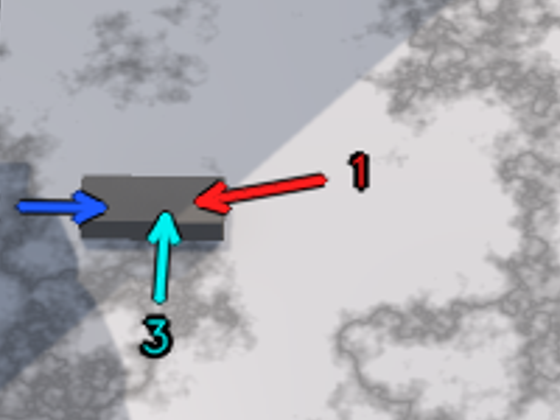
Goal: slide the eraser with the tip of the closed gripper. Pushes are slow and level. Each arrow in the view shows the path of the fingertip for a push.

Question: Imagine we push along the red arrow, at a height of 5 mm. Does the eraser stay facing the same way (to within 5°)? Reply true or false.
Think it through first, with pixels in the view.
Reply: The push goes from (321, 180) to (201, 201).
In the view, it goes mostly left.
The center of mass is at (152, 208).
The push's line passes through the center of mass.
Pushing left, through the center of mass, slides it with almost no turn.
Answer: true
